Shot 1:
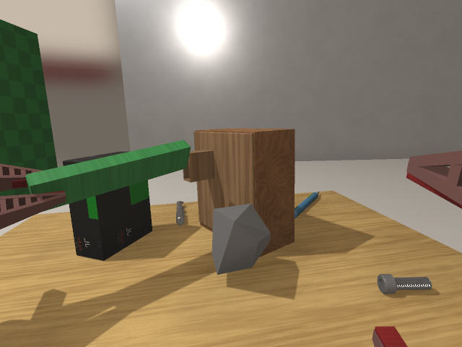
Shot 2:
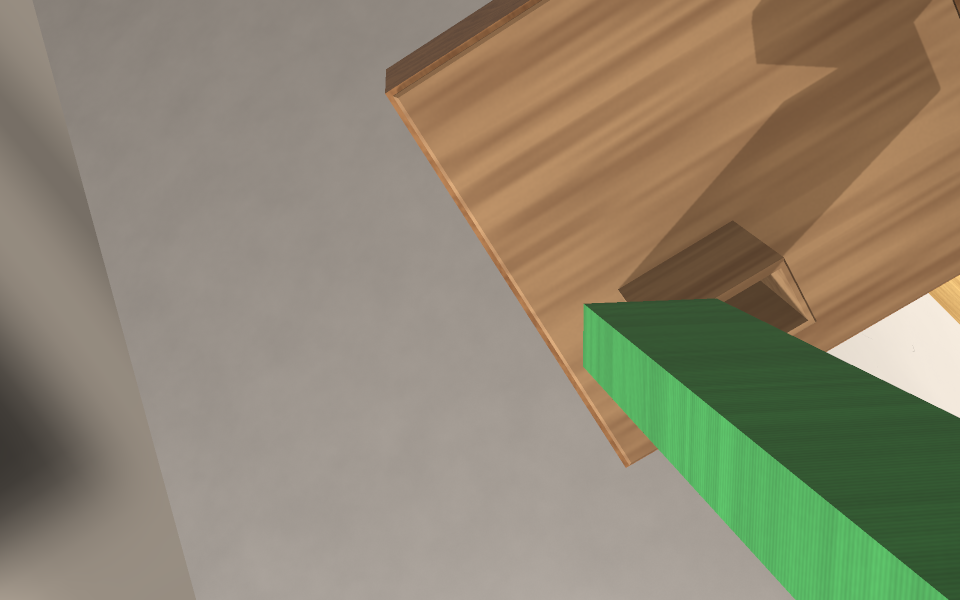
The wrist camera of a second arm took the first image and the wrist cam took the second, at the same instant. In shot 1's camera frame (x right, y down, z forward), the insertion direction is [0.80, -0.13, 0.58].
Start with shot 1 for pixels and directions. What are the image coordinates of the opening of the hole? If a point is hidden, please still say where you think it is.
[185, 167]

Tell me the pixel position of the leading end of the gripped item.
[185, 154]

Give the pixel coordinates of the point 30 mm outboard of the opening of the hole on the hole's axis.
[155, 171]

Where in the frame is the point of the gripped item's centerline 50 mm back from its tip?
[131, 168]

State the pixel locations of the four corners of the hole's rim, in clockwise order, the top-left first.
[182, 153], [188, 154], [189, 180], [183, 178]

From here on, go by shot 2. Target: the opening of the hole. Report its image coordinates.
[735, 329]

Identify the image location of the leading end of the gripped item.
[648, 331]

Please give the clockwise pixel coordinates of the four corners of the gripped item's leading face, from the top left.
[587, 307], [710, 302], [708, 354], [586, 360]

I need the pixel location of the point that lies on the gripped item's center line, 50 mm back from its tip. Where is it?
[770, 419]

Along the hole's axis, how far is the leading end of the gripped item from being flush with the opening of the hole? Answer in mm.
4.6 mm

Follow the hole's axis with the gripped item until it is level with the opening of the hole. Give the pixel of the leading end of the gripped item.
[641, 322]

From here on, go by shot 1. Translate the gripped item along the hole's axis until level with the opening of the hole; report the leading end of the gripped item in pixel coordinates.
[190, 153]

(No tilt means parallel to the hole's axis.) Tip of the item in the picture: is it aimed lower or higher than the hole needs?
higher

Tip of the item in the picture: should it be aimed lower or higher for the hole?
lower

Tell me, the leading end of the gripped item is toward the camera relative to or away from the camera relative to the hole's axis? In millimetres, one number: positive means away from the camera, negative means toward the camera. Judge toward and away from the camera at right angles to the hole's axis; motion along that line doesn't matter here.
-13.0

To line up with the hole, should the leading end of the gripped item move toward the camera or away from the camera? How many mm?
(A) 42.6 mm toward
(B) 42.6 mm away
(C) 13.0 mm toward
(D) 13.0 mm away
D

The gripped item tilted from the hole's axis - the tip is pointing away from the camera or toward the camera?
Away

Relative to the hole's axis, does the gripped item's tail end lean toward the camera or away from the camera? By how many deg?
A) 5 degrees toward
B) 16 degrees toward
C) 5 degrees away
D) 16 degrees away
A

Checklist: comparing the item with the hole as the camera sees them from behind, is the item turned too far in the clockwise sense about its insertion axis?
Yes

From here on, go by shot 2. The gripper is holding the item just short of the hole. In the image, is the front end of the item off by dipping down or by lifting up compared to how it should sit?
down

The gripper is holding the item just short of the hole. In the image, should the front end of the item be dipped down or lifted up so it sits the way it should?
up
